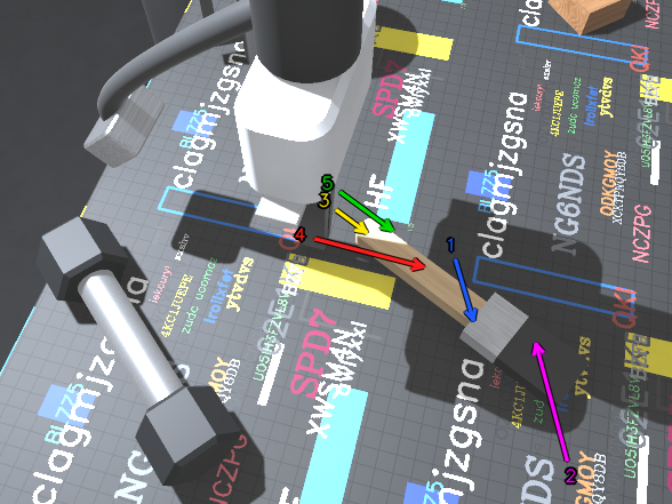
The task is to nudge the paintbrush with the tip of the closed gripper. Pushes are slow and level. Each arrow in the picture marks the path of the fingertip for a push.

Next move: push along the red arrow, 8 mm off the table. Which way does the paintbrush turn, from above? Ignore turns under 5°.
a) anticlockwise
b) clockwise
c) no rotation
b
